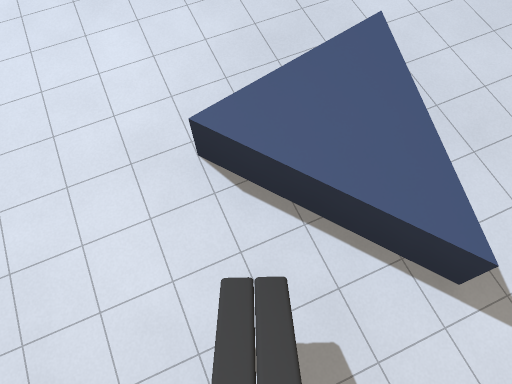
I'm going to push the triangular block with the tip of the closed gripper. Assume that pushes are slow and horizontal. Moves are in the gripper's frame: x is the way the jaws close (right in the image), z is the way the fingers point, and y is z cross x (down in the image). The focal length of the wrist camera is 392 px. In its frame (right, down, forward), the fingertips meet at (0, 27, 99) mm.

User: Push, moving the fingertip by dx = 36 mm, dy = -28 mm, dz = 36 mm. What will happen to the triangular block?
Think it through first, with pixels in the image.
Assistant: The push goes from (254, 301) to (370, 142).
In the image, it goes mostly up.
The center of mass is at (342, 137). Projected to the push's height, it's at (344, 131).
The push's line passes right of the center of mass.
Pushing up, right of the center of mass, turns it counterclockwise.
Answer: It slides, and turns counterclockwise by about 30° (seen from above).
